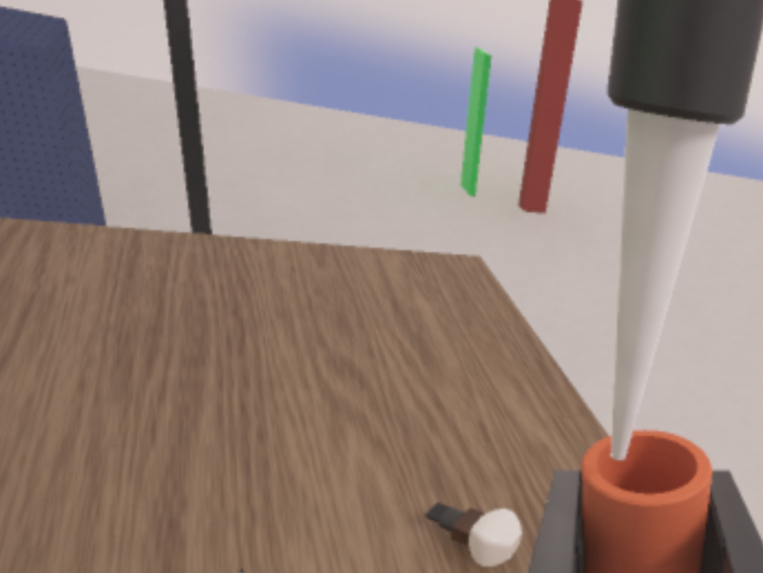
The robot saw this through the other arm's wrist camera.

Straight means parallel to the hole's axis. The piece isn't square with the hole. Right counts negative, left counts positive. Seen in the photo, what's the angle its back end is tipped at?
-7°

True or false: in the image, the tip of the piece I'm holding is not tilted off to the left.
False

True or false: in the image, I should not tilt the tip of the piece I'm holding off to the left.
True

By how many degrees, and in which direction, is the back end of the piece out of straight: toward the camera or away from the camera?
5°, away from the camera

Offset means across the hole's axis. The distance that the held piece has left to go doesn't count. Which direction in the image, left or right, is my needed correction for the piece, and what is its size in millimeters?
Right, 4.9 mm

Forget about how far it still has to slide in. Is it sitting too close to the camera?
Yes
